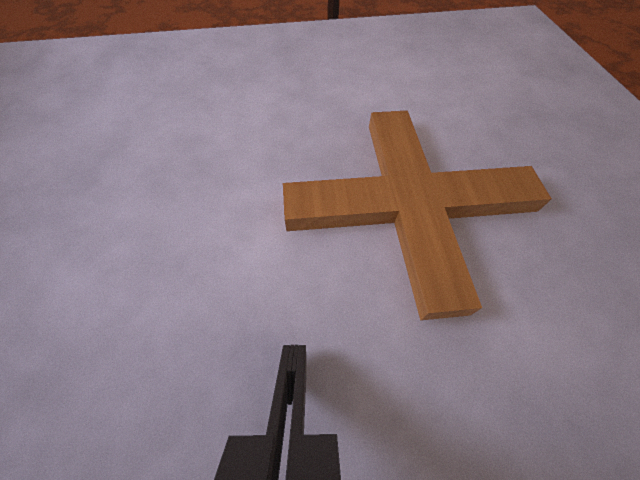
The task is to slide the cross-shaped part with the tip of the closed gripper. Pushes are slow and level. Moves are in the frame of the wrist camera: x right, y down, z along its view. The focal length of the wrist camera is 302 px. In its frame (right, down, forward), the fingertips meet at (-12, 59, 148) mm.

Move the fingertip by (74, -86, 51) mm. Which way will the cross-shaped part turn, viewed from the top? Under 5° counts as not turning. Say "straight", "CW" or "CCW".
straight

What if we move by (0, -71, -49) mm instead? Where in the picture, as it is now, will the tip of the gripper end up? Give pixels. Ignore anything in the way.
(282, 201)

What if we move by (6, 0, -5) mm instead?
(307, 363)

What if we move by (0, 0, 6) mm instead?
(295, 355)

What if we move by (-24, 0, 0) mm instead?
(245, 359)
